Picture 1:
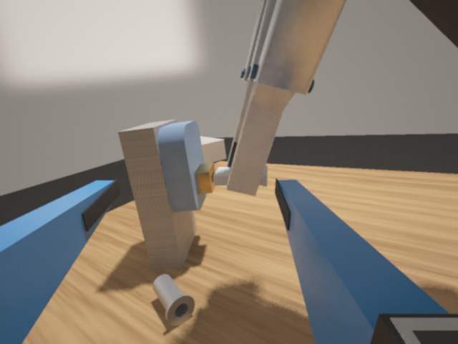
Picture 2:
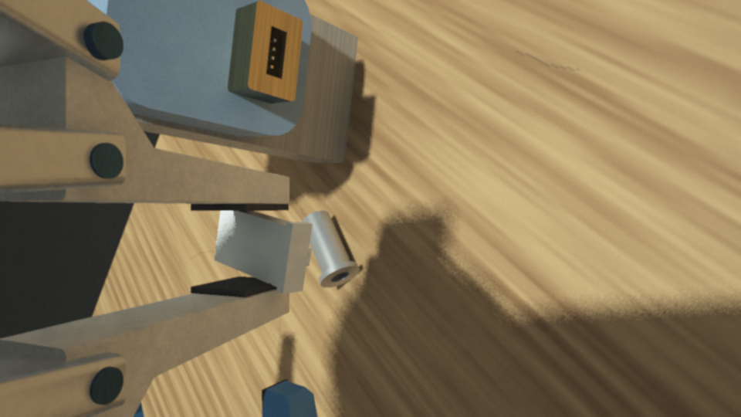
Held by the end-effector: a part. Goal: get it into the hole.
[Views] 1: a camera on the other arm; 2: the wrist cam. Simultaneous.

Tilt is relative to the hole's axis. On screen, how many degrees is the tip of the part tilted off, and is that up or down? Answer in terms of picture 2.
6°, up
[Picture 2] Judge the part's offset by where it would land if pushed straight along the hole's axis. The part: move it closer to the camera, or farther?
Farther
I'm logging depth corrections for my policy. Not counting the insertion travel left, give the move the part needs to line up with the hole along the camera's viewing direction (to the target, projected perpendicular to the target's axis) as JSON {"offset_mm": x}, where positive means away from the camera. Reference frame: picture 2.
{"offset_mm": 26.7}
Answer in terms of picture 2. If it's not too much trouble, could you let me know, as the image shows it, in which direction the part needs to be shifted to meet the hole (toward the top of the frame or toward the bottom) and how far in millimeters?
Toward the top of the frame, 45.3 mm
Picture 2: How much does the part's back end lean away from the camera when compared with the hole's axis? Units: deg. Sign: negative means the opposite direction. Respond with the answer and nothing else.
3
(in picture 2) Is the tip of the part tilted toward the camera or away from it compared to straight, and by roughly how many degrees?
Toward the camera, 3°
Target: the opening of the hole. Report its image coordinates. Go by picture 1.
[213, 176]
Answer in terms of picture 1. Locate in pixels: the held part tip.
[216, 175]
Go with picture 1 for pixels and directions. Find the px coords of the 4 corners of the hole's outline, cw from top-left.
[213, 170], [214, 177], [212, 183], [211, 176]
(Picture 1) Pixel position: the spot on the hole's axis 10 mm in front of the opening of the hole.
[226, 175]
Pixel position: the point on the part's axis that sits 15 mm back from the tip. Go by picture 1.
[245, 175]
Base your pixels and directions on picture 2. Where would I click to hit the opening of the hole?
[276, 52]
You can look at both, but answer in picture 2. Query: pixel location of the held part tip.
[226, 232]
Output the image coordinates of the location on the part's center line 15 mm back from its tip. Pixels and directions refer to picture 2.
[265, 246]
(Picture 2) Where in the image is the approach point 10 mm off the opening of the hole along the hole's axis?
[299, 47]
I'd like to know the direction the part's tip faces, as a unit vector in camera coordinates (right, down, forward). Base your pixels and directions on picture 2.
[-0.76, -0.17, 0.62]
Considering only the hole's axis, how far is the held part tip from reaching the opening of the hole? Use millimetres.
11.1 mm
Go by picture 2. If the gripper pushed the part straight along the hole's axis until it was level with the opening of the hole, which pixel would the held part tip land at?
[203, 228]
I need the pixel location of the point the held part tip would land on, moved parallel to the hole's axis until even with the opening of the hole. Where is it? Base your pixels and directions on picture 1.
[194, 178]
